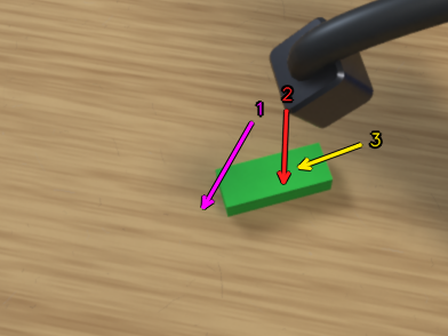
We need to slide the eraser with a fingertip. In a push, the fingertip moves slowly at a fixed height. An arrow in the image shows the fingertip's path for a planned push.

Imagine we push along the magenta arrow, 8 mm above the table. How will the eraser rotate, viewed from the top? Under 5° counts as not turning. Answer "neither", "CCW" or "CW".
CCW
